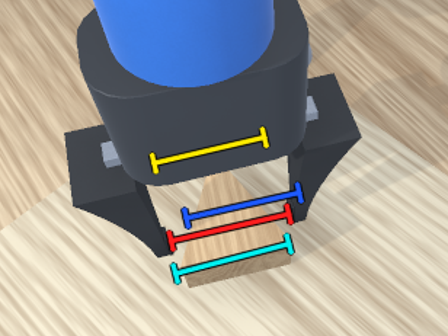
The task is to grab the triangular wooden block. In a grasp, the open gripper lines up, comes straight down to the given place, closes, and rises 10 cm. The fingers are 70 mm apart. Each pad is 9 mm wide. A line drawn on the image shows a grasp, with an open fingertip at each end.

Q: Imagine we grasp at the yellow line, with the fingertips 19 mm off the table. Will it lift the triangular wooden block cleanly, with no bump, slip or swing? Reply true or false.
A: false
